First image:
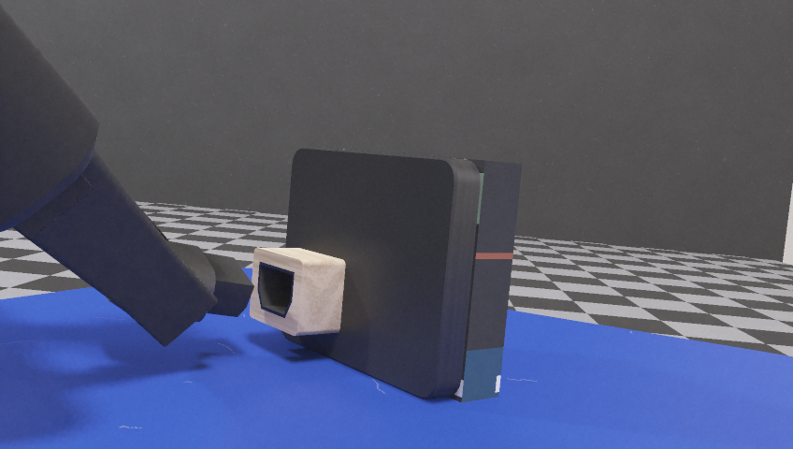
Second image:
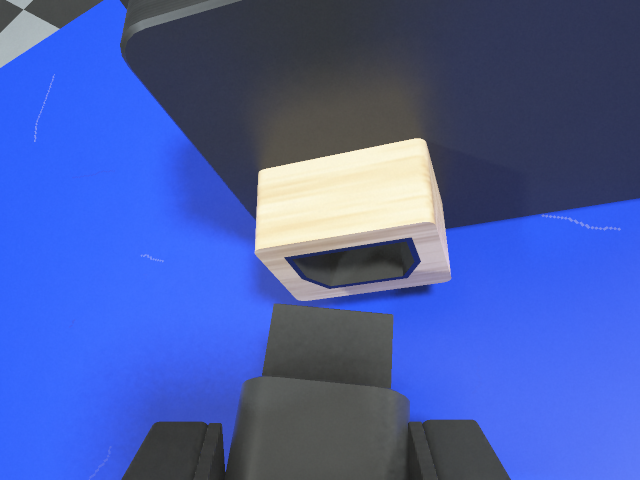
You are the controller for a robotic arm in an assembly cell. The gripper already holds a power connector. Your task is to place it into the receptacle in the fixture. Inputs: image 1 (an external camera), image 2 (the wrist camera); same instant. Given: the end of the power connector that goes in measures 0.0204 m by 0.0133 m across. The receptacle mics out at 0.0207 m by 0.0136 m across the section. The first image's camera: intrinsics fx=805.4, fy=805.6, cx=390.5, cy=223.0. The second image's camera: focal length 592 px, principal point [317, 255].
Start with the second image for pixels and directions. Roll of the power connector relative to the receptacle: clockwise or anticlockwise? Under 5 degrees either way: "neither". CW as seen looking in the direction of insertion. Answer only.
clockwise
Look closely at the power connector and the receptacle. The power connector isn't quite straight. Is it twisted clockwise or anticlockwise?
clockwise
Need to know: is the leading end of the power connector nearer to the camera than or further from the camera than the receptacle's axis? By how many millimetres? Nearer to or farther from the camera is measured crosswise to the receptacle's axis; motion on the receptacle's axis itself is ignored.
1.6 mm further
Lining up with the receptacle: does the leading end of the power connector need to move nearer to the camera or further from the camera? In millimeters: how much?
1.6 mm nearer
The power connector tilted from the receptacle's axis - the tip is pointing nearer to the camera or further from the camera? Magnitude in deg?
8 degrees further
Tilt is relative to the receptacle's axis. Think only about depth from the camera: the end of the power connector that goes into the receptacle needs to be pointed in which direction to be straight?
Toward the camera
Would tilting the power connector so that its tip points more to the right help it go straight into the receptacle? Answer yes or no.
no
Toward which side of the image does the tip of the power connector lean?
Right
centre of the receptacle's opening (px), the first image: [274, 290]
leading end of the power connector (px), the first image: [237, 289]
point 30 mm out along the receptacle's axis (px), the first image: [190, 292]
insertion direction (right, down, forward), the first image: [0.78, 0.02, 0.62]
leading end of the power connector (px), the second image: [332, 326]
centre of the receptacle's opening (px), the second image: [357, 266]
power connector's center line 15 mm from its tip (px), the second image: [324, 407]
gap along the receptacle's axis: 10.9 mm
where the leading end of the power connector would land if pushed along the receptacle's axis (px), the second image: [331, 271]
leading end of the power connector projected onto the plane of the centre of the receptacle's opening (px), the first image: [266, 288]
